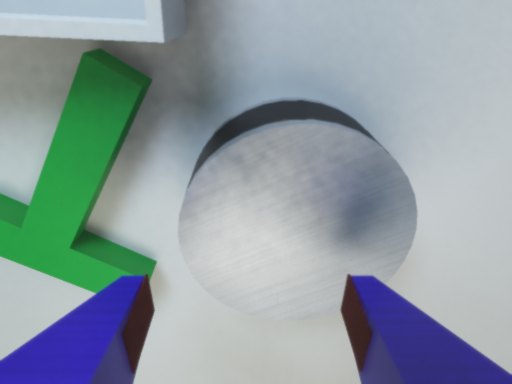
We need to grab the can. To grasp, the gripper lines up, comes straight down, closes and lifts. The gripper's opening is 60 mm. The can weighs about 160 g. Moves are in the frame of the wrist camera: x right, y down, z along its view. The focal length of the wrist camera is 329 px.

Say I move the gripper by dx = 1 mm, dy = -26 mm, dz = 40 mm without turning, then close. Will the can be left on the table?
Yes.
